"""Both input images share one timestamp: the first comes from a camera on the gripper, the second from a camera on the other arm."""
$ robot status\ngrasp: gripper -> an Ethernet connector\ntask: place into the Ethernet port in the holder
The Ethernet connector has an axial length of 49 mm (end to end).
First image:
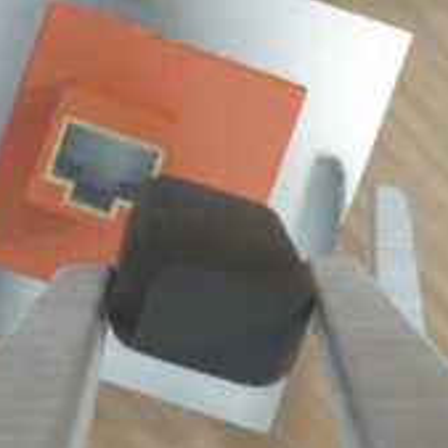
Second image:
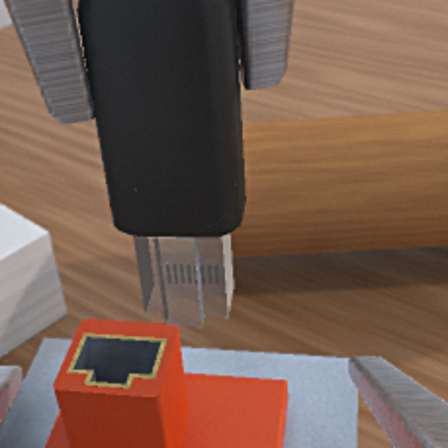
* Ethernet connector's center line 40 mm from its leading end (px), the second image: (160, 27)
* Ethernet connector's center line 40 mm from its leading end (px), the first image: (210, 296)
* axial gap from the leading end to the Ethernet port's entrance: 11.9 mm

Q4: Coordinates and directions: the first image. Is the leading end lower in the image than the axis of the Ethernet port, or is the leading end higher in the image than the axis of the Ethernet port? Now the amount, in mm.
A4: lower, 4.4 mm

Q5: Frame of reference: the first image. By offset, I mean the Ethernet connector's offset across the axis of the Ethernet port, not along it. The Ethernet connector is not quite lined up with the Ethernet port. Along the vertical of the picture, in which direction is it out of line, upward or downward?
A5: Downward
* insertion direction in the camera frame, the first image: [-0.05, -0.04, 1.00]
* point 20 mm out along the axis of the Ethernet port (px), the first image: (96, 189)
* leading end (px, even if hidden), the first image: (197, 214)
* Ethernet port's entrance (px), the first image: (104, 164)

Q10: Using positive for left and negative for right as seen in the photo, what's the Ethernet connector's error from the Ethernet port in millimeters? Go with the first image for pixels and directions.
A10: -11.6 mm

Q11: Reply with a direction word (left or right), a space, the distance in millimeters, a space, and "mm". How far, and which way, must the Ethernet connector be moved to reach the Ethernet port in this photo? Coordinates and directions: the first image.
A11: left 11.6 mm
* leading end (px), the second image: (190, 301)

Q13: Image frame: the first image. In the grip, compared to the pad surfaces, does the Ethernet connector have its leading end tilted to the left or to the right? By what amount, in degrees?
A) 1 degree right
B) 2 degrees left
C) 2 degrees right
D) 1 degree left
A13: B
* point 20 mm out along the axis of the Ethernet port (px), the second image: (98, 250)
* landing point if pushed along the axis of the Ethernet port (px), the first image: (195, 197)
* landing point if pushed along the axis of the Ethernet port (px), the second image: (197, 362)
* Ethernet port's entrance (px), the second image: (117, 355)
